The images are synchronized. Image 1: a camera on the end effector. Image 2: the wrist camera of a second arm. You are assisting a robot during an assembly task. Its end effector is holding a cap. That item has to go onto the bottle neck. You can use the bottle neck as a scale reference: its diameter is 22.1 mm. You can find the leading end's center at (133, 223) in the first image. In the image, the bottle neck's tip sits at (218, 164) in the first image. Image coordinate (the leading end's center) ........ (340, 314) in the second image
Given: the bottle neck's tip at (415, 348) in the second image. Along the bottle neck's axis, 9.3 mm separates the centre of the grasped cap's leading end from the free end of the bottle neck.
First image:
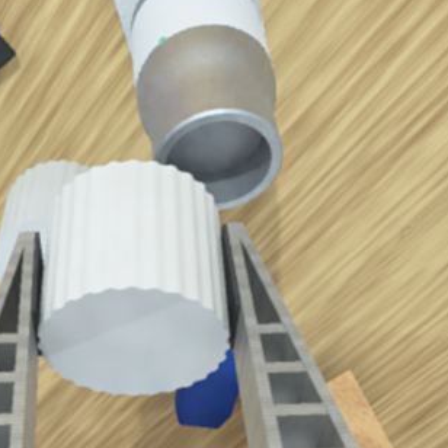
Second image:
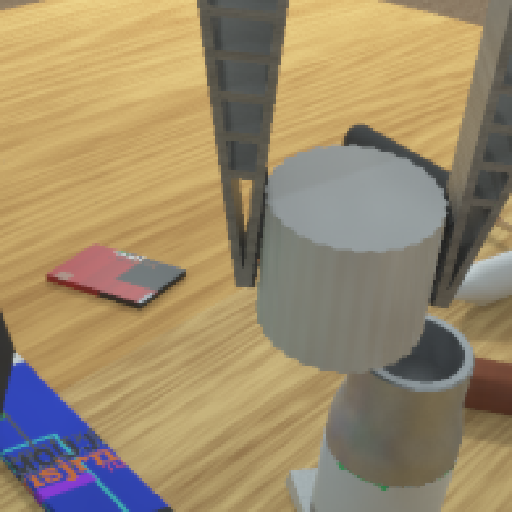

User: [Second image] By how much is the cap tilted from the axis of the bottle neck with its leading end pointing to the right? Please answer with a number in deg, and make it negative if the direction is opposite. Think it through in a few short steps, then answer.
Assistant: Leading end at (340, 314)
20 mm back along its center line: (353, 220)
If it were straight, that would be at (358, 217)
The difference has a component of 4.7 px to the left
At about 6.33 px/mm, that's 4.7 / 6.33 = 0.7 mm
Its rear end leans asin(0.7 / 20) = 2° that way, so its leading end points to the right
=> 2
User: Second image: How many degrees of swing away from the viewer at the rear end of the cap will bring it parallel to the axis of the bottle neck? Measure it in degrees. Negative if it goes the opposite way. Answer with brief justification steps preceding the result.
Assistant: If it were straight, the cap would be seen about 52° from end-on
It's seen about 48° from end-on
Its rear end leans 52 - 48 = 4° toward the viewer, so its leading end points away from the viewer
=> 4
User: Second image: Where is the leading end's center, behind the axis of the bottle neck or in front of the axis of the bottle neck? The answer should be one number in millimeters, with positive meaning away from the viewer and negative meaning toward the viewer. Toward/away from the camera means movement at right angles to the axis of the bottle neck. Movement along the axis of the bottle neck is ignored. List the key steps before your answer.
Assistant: The second image: leading end at (340, 314), bottle neck at (415, 348)
The first image: leading end at (133, 223), bottle neck at (218, 164)
Let g be the gap along the axis, d the offset away from the second image's camera, and s the offset to the right in the second image
s ≈ -14.0 mm
In the second image it looks 2.5 mm out along the axis: 0.78 g + 0.63 d + 0.03 s = 2.5
In the first image it looks 6.7 mm out along the axis: 0.65 g - 0.7 d + 0.3 s = 6.7
Solving: g = 9.3 mm, d = -6.9 mm
=> -6.9
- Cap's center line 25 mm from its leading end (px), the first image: (132, 346)
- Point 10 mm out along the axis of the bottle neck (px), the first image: (225, 204)
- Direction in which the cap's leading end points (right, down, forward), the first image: [0.04, -0.80, 0.60]
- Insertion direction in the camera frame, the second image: [-0.13, 0.73, 0.67]
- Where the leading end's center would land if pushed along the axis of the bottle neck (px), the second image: (332, 355)
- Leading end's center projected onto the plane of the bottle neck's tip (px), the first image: (130, 187)
